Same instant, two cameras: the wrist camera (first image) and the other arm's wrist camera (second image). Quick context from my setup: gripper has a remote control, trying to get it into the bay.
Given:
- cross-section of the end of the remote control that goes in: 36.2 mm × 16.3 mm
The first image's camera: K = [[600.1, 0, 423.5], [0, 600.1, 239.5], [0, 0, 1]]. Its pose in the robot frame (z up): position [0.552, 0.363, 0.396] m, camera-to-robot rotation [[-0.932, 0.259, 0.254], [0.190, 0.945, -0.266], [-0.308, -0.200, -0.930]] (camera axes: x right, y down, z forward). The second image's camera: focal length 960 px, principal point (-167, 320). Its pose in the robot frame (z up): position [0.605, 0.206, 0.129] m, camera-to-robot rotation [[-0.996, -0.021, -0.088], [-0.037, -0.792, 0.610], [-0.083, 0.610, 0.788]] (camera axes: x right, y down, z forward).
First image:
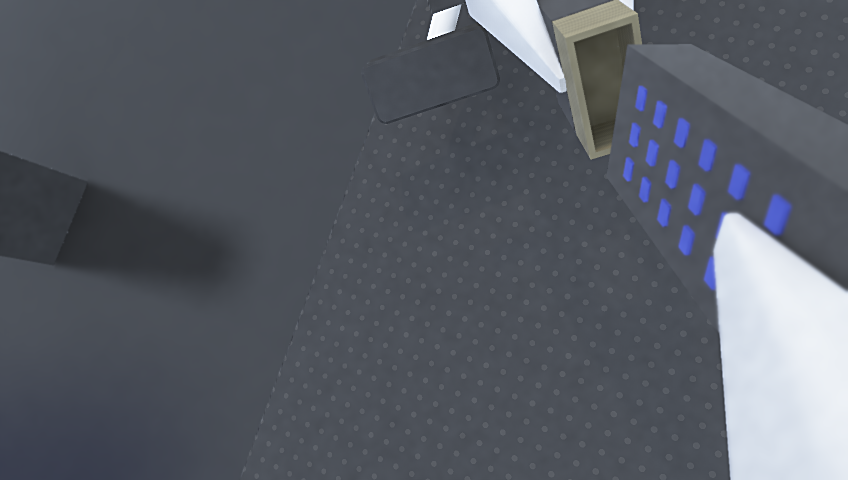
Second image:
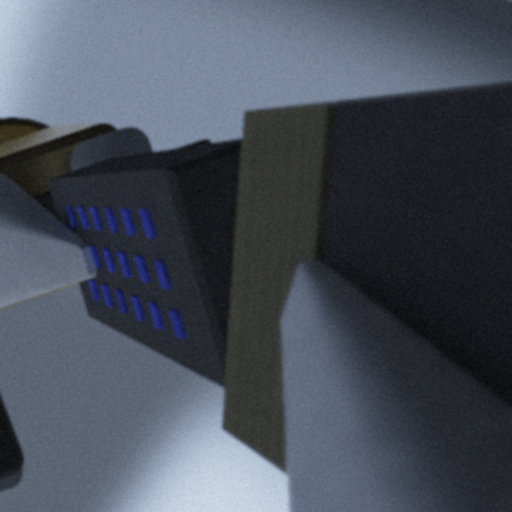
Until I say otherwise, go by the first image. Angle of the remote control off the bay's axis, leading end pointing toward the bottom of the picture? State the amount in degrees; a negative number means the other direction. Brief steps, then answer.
Leading end at (645, 112)
50 mm back along its center line: (732, 192)
If it were straight, that would be at (725, 203)
The difference has a component of 11.4 px toward the top of the picture
At about 4.66 px/mm, that's 11.4 / 4.66 = 2.4 mm
Its back end leans asin(2.4 / 50) = 3° that way, so its leading end points toward the bottom of the picture
So: 3
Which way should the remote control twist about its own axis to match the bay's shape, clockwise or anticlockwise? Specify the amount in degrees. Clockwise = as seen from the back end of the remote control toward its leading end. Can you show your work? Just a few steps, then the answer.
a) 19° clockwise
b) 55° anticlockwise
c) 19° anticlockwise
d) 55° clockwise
Across its leading end, its midline runs from (634, 171) to (657, 47)
Matched to the bay, that would run from (654, 168) to (635, 51)
So it's rolled about 19° clockwise
So: c
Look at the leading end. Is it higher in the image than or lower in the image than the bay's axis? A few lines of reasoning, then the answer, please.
Leading end at (645, 112), bay at (612, 91)
Gap along the axis ≈ 24.1 mm
Pushed straight in, it lands at (619, 84)
Its miss has a component of 7.3 px toward the top of the picture
Scale that way ≈ 3.27 px/mm
Offset = 7.3 / 3.27 = 2.2 mm
So: higher
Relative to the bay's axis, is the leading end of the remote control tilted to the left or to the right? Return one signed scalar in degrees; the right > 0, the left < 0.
-1
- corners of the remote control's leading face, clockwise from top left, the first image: (629, 48), (684, 47), (659, 171), (609, 171)
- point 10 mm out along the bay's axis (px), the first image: (622, 102)
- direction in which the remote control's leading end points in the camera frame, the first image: [-0.03, -0.50, 0.87]
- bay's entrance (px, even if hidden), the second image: (314, 274)
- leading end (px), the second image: (250, 265)
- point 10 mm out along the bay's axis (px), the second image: (278, 265)
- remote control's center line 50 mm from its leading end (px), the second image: (153, 247)
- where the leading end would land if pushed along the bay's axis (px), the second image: (331, 286)
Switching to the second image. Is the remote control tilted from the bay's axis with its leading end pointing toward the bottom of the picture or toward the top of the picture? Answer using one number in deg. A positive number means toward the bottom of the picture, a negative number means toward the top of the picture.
-2
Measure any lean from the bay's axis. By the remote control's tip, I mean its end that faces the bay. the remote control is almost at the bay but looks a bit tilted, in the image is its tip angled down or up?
its tip is angled up.
